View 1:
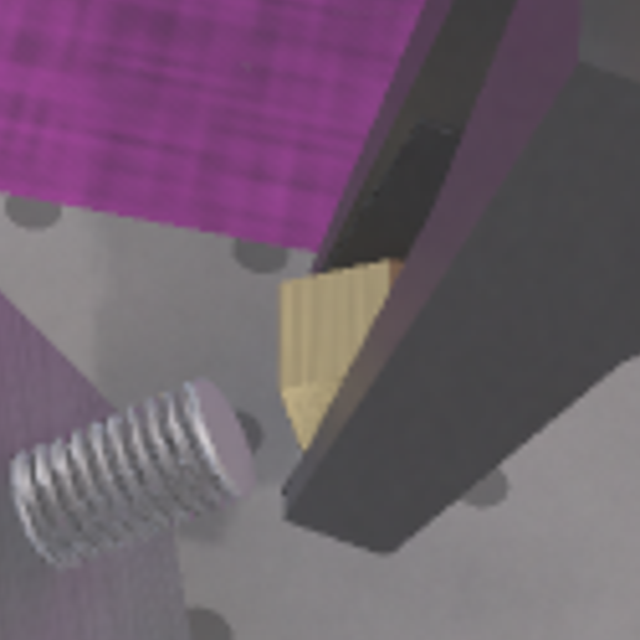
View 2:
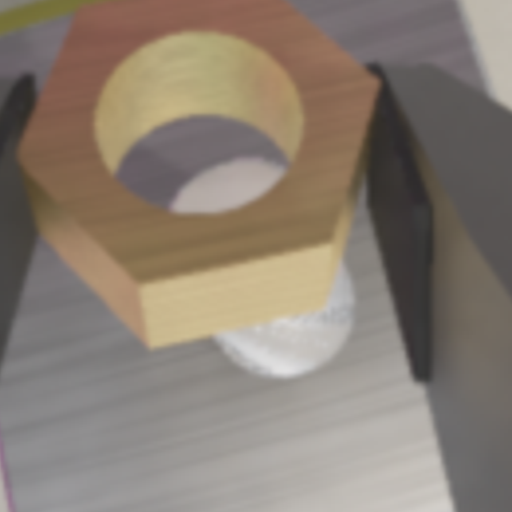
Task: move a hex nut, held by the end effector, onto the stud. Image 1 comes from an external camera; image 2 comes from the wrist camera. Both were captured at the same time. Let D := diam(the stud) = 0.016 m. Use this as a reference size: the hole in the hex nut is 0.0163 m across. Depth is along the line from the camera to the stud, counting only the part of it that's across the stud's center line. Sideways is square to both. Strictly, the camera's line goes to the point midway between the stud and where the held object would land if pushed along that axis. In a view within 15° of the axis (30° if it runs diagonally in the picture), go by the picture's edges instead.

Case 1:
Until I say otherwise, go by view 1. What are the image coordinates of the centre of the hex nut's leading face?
(318, 391)
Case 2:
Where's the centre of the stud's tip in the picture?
(226, 436)
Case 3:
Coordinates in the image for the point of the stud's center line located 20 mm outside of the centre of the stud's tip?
(378, 375)
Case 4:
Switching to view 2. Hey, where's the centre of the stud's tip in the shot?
(240, 235)
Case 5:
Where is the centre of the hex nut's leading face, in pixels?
(204, 196)
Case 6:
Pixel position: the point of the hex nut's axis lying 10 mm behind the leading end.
(200, 141)
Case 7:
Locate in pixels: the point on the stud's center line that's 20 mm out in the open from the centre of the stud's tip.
(195, 159)
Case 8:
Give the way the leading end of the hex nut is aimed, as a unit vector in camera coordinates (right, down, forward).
[0.01, 0.61, 0.79]
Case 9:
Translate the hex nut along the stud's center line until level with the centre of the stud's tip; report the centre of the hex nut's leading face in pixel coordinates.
(231, 240)
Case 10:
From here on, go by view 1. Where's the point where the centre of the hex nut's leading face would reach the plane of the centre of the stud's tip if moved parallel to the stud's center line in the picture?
(224, 429)
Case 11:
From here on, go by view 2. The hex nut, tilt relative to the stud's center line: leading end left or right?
left
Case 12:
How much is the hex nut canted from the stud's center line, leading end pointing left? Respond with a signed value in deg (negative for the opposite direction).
12
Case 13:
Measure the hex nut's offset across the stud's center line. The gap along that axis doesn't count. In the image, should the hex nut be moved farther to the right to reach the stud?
Yes
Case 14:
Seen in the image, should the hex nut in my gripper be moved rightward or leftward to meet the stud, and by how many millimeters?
Rightward, 1.0 mm
